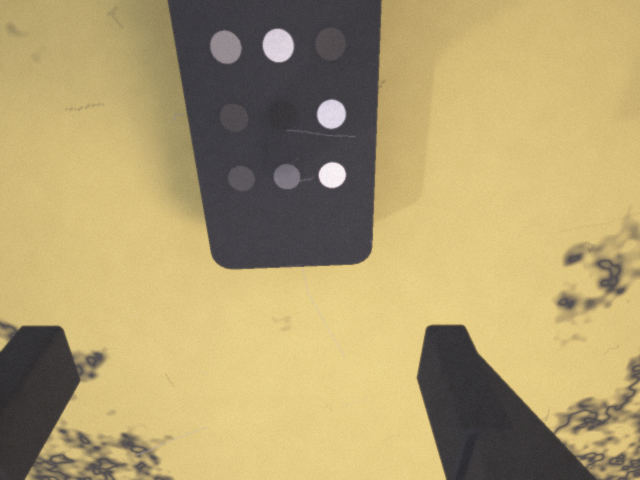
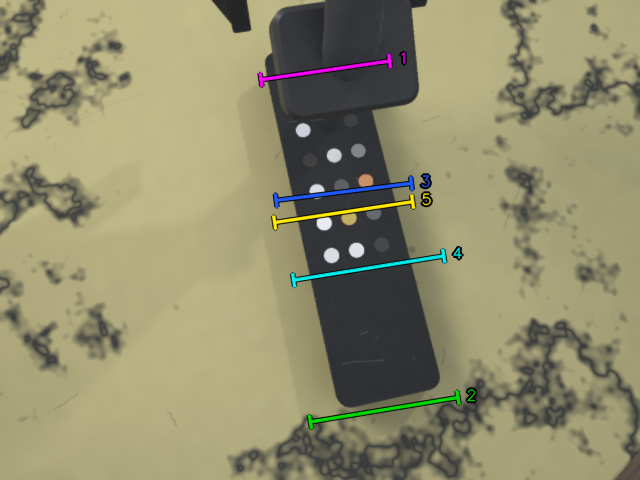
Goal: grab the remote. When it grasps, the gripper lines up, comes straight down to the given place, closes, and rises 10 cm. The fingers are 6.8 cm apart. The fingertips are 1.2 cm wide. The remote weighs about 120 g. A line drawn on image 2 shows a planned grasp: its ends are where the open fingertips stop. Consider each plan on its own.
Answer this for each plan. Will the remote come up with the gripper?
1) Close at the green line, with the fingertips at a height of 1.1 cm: No
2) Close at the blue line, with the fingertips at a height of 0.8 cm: Yes
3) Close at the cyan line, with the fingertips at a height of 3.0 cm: No
